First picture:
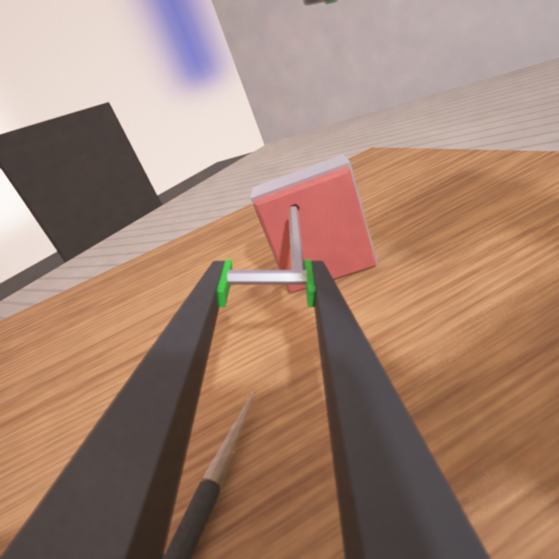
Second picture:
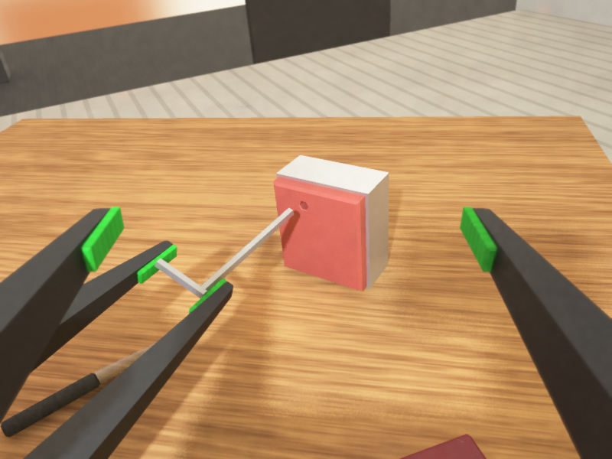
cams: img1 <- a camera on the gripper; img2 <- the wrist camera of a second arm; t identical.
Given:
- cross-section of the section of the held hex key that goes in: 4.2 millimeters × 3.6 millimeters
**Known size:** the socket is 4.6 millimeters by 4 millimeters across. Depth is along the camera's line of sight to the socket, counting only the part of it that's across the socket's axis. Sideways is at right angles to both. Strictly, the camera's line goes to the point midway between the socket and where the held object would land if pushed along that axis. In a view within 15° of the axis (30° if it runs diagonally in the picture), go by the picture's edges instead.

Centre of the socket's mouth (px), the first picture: (294, 209)
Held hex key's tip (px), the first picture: (293, 210)
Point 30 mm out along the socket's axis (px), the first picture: (297, 232)
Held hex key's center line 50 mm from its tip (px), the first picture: (297, 263)
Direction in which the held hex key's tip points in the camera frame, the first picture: [0.00, -0.49, 0.87]
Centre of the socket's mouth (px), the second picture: (303, 206)
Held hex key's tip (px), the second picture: (290, 211)
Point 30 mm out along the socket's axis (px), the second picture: (265, 240)
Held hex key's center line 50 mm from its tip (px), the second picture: (216, 278)
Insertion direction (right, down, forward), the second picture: [0.52, -0.51, 0.69]
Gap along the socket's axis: 10 mm
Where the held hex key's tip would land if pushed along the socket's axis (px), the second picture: (302, 200)
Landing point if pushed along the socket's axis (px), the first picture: (292, 203)
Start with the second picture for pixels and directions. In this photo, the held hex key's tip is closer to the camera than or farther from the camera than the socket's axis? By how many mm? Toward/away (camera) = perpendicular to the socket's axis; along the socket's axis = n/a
Closer, 2 mm
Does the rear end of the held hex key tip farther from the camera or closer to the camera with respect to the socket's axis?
Farther
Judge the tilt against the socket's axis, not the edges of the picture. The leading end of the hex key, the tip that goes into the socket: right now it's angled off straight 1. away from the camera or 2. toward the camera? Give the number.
2
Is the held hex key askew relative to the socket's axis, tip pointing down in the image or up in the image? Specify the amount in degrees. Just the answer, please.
0 degrees
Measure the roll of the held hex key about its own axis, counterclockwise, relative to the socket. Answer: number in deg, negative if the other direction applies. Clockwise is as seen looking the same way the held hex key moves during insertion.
-20
